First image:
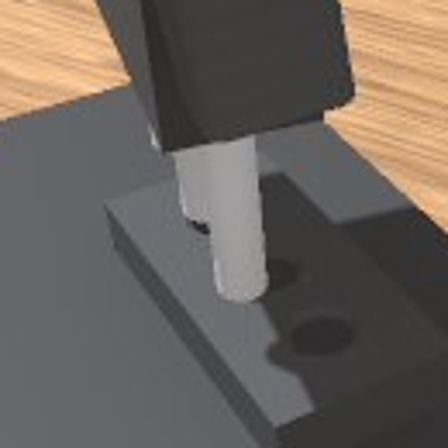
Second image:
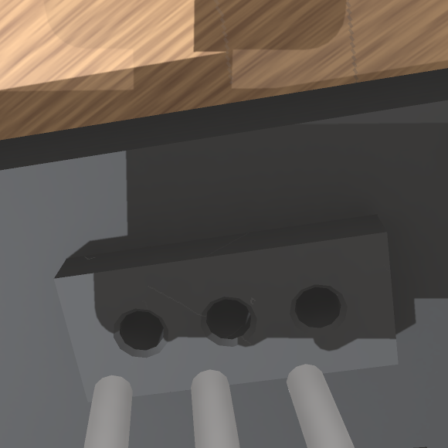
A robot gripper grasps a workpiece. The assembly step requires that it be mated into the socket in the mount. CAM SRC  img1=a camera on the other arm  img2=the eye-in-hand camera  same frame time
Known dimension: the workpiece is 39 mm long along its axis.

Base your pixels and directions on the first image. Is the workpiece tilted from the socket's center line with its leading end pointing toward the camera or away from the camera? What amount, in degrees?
Away, 6°

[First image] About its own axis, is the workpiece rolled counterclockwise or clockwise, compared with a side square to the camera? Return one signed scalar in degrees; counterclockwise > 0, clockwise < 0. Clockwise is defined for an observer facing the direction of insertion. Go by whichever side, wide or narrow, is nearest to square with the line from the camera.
+11

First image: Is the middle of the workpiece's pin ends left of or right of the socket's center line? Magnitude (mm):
Left, 5.0 mm

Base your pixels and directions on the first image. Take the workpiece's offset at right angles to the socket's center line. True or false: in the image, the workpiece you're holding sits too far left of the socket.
True

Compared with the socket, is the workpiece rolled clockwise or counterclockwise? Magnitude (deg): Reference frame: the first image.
Clockwise, 9°

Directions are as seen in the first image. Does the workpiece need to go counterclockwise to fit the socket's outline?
Yes

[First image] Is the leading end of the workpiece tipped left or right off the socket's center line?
Left
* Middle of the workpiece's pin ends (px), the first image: (206, 207)
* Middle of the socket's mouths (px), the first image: (267, 269)
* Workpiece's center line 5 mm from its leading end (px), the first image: (201, 167)
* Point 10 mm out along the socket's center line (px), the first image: (255, 189)
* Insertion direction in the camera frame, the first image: [-0.01, 0.78, 0.63]
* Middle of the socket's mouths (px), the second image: (228, 322)
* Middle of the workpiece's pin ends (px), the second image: (210, 386)
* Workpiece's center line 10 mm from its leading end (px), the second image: (216, 437)
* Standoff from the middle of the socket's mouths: 7.9 mm
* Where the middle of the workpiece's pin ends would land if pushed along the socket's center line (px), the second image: (212, 352)
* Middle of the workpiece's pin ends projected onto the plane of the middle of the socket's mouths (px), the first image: (217, 269)
